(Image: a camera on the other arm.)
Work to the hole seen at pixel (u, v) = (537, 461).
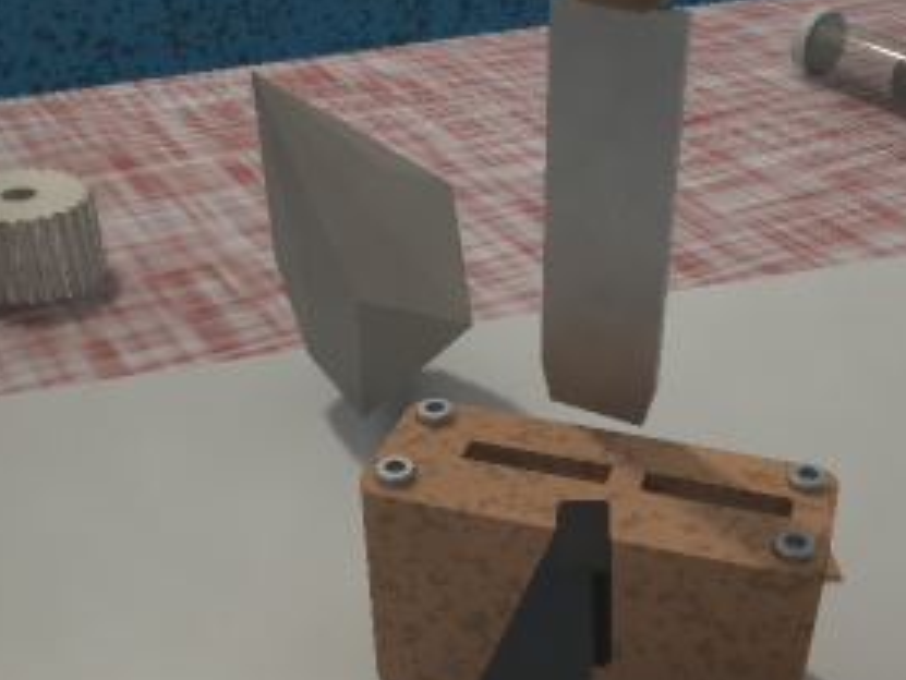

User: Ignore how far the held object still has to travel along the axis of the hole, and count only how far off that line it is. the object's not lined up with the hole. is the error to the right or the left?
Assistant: to the right
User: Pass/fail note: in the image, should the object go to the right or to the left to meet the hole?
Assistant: To the left
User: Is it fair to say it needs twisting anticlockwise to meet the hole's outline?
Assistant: Yes
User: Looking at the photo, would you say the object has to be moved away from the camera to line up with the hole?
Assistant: No
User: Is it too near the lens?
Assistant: No
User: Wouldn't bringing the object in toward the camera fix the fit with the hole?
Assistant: Yes
